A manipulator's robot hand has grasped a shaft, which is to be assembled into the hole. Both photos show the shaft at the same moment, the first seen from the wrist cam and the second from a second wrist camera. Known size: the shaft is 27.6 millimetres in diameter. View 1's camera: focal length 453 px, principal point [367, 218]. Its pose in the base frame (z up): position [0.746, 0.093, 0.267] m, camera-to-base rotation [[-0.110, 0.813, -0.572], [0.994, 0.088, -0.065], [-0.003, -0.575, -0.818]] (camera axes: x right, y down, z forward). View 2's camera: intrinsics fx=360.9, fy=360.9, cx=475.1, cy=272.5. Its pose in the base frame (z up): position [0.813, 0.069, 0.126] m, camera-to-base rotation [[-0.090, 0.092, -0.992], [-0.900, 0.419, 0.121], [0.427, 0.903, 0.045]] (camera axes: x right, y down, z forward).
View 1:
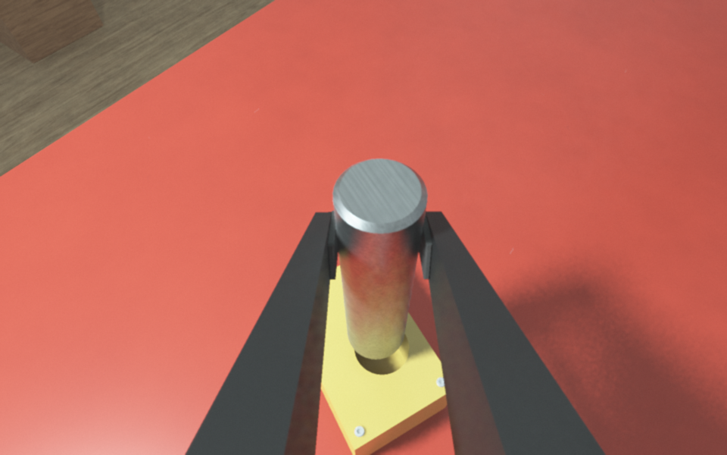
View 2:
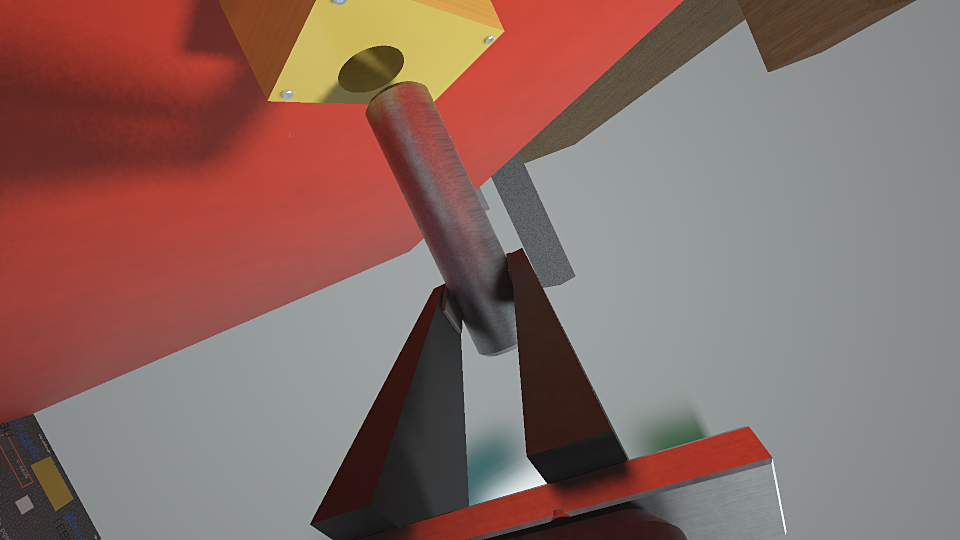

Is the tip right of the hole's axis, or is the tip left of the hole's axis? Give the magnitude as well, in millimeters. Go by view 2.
4 mm right
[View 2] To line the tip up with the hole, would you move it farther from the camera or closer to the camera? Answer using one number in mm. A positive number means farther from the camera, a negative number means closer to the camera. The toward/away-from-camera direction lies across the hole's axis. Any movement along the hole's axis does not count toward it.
-2
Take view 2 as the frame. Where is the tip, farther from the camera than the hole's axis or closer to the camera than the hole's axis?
Farther
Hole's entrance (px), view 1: [381, 346]
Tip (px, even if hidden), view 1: [375, 332]
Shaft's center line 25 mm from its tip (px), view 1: [376, 311]
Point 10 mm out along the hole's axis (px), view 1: [382, 339]
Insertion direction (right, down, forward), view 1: [0.00, 0.58, 0.82]
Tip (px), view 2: [395, 99]
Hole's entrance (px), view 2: [372, 70]
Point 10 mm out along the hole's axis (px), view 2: [382, 94]
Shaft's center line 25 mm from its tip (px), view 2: [422, 156]
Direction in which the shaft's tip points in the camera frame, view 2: [-0.43, -0.90, -0.04]
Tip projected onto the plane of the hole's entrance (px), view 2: [381, 69]
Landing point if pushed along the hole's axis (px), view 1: [375, 341]
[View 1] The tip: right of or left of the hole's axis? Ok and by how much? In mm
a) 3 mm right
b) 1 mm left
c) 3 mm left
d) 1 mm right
c
